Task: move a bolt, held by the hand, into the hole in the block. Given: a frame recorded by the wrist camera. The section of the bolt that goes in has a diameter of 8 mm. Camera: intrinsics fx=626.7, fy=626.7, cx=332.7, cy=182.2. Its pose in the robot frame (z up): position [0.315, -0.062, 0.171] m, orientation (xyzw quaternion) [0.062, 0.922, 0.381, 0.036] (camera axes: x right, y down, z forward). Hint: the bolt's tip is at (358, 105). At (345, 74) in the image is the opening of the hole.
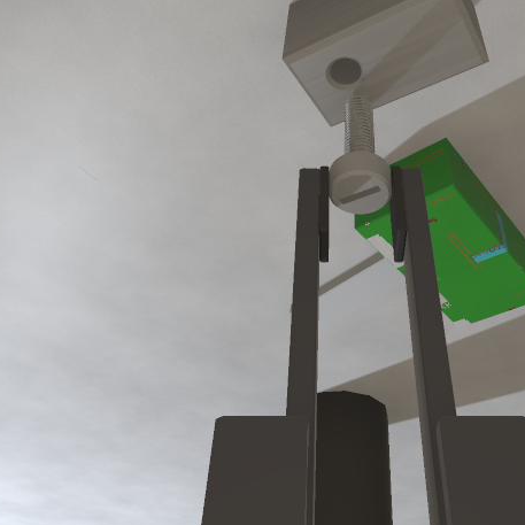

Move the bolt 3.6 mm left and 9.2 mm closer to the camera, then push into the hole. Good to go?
Yes. It's already straight, so go ahead.
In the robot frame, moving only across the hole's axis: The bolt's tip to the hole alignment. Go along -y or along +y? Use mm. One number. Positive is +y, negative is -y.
-9.6
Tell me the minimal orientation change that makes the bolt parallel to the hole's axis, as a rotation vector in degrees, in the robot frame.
[0, 0, 0]
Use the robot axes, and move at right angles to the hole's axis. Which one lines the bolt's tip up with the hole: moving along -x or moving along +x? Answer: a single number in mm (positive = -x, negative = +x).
-2.5
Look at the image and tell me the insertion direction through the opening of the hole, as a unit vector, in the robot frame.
[0.00, 0.00, -1.00]
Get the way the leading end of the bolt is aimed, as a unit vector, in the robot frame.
[0.00, 0.00, -1.00]
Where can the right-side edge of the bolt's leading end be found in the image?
(372, 105)
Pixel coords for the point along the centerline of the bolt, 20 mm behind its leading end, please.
(359, 154)
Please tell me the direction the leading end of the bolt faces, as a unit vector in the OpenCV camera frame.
[0.02, -0.71, 0.71]
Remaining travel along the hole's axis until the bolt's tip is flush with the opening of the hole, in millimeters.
2.1 mm
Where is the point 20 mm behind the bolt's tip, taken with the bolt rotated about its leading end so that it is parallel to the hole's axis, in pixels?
(359, 154)
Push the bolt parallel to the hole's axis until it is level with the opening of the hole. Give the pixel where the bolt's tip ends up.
(358, 101)
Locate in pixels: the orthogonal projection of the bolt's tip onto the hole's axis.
(345, 78)
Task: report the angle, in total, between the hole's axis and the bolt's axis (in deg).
0
